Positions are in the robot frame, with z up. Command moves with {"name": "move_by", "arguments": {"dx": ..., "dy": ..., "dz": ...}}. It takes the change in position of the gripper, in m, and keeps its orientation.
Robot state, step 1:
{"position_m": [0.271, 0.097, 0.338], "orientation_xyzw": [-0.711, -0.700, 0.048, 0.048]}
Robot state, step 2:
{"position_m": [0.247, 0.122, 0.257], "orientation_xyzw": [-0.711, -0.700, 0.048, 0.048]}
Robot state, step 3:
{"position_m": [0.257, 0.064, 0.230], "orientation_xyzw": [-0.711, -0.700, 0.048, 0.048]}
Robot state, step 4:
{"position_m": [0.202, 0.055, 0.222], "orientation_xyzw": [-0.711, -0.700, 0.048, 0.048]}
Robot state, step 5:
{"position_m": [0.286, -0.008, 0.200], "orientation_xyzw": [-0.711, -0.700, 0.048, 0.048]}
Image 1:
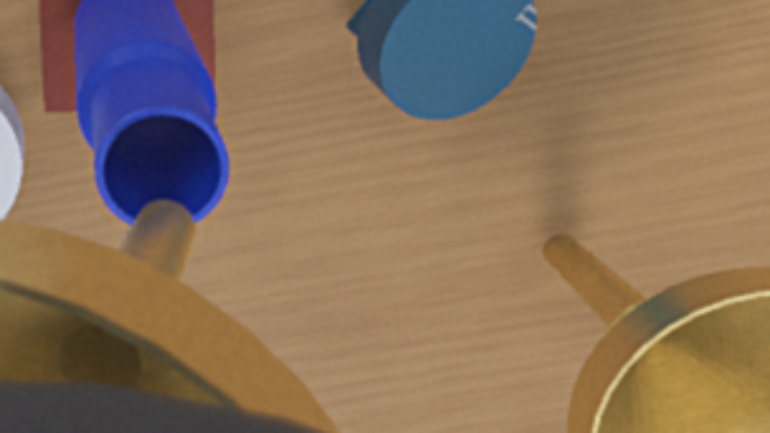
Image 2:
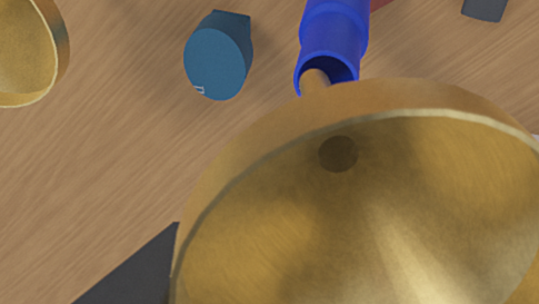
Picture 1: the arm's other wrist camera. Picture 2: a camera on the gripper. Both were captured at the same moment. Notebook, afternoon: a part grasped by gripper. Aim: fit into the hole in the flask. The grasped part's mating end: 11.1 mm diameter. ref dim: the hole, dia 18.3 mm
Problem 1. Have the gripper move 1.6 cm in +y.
{"name": "move_by", "arguments": {"dx": 0.000, "dy": 0.016, "dz": 0.000}}

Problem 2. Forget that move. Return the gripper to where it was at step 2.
{"name": "move_by", "arguments": {"dx": -0.039, "dy": 0.130, "dz": 0.057}}

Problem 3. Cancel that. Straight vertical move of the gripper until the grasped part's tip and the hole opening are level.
{"name": "move_by", "arguments": {"dx": 0.000, "dy": 0.000, "dz": -0.010}}
